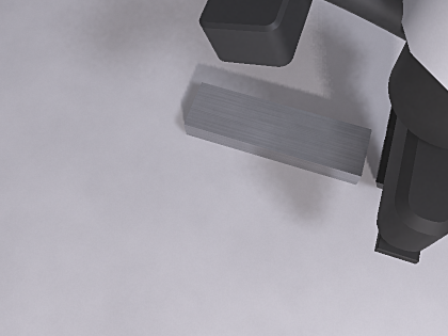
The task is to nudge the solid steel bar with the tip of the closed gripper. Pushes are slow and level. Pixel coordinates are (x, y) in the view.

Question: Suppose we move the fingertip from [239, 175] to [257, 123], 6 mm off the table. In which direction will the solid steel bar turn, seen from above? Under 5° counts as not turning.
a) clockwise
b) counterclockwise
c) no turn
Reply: a
